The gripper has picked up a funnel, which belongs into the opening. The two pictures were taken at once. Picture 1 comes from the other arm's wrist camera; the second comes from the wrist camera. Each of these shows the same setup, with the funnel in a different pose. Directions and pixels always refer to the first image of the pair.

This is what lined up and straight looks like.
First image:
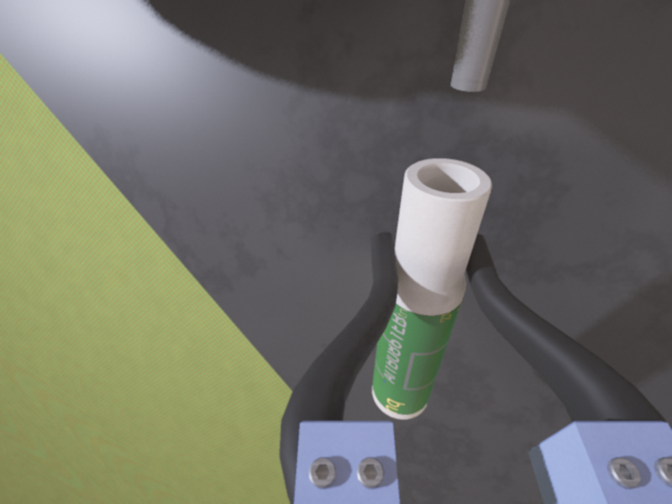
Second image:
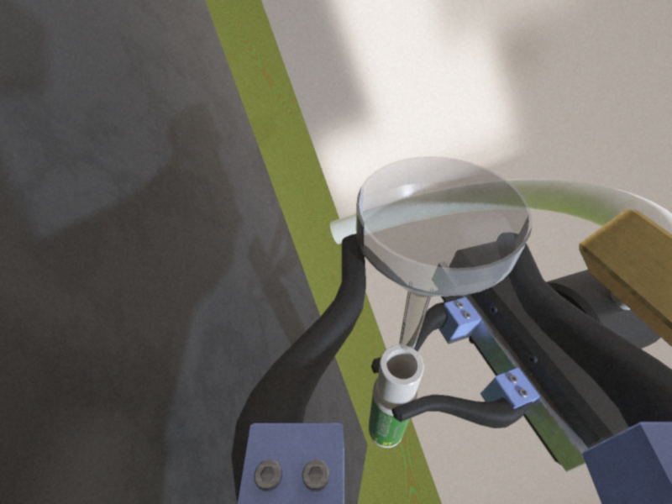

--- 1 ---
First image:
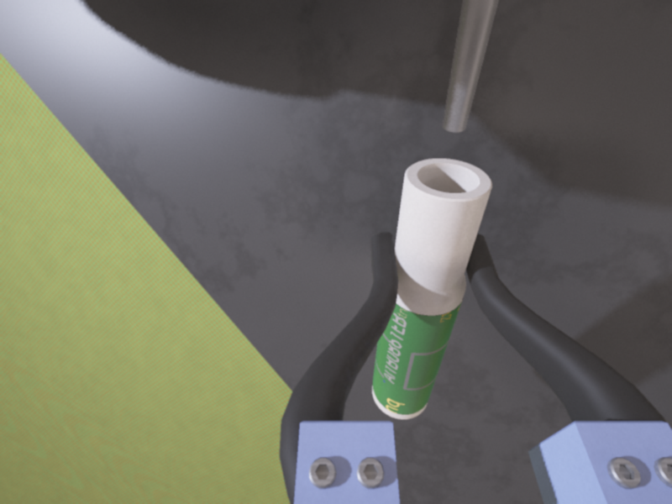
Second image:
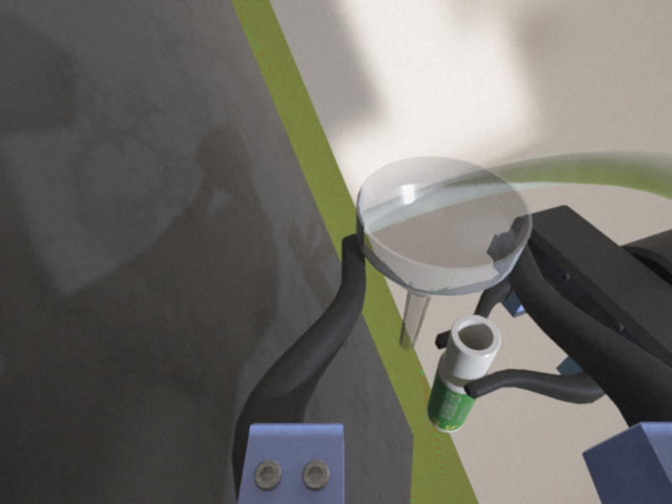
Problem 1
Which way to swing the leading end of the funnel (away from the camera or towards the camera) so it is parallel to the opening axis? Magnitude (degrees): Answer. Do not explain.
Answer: Towards, 4°
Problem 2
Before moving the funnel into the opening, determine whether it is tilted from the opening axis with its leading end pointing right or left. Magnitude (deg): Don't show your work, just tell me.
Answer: 0°
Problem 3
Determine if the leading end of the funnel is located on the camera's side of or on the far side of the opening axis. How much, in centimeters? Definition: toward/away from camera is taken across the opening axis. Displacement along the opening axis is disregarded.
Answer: Far side, 3.08 cm
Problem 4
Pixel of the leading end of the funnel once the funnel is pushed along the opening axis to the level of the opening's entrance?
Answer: [453, 130]

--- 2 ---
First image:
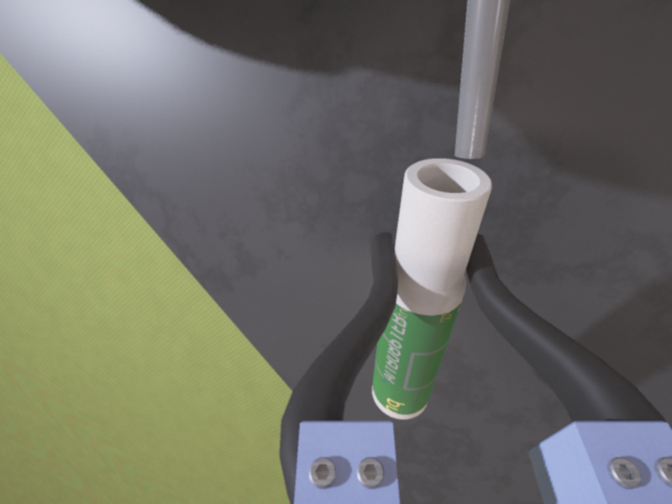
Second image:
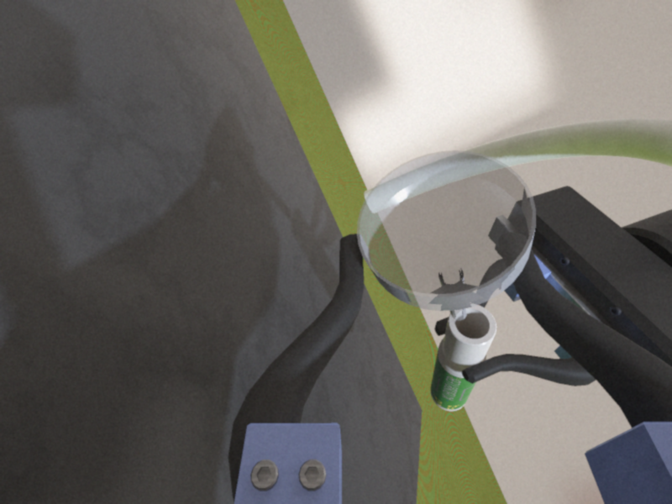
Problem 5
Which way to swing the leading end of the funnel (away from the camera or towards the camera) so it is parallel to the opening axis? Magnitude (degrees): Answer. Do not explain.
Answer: Away, 12°
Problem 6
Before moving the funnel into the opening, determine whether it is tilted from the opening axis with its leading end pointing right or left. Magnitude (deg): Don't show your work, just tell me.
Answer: Right, 7°
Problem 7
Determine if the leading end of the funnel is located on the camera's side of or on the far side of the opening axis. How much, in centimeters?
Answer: Far side, 0.56 cm
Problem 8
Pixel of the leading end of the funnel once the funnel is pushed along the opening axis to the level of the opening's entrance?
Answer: [465, 169]

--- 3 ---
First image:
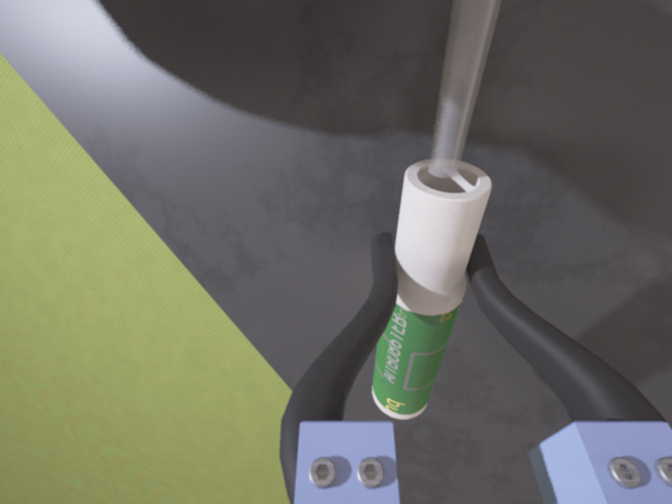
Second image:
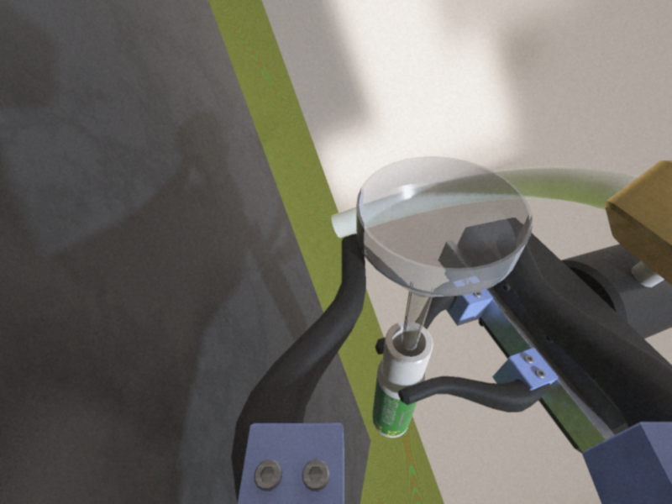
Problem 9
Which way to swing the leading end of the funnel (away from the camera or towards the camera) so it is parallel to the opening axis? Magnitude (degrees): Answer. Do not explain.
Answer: 0°
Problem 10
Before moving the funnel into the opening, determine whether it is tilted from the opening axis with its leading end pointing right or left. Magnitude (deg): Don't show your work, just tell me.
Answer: 0°
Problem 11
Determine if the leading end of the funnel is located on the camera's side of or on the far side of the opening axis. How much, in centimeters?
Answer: Far side, 0.05 cm
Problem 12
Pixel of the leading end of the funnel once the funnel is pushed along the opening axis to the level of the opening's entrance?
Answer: [441, 175]
